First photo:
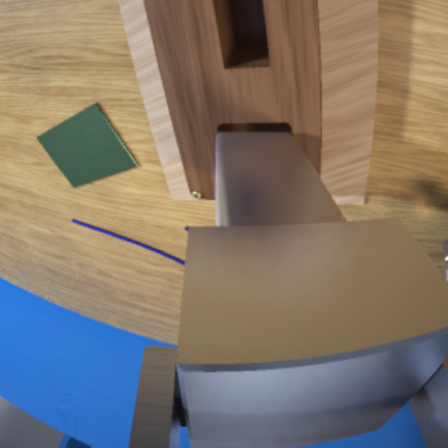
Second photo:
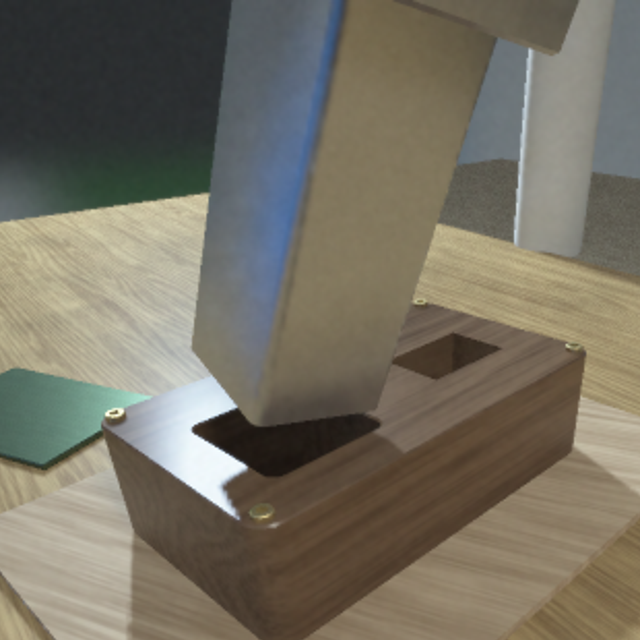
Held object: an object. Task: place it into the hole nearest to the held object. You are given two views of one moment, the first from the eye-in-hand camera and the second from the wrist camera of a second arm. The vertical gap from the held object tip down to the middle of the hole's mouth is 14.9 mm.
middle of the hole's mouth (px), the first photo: (256, 154)
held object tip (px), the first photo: (253, 167)
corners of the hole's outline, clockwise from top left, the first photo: (217, 124), (291, 123), (293, 182), (227, 181)
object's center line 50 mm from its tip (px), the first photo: (267, 220)
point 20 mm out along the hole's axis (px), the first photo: (252, 176)
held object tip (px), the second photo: (285, 377)
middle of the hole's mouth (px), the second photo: (286, 425)
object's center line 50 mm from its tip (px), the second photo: (324, 198)
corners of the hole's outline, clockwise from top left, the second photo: (187, 428), (297, 383), (385, 423), (272, 479)
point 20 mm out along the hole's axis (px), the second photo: (278, 362)
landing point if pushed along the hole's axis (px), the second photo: (291, 423)
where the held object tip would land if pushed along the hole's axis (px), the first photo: (256, 152)
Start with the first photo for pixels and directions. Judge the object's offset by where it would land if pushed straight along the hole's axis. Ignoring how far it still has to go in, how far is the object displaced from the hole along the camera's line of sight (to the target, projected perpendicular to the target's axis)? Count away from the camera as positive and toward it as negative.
-2 mm
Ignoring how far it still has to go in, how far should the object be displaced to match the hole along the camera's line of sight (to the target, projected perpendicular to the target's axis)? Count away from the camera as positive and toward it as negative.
+2 mm
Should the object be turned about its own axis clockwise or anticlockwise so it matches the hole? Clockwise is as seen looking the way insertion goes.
anticlockwise
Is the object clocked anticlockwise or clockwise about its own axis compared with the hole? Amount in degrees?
clockwise, 8°
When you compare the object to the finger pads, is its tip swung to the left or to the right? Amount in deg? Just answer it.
0°
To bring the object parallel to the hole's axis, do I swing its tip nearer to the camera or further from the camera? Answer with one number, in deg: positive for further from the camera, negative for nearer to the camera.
-14
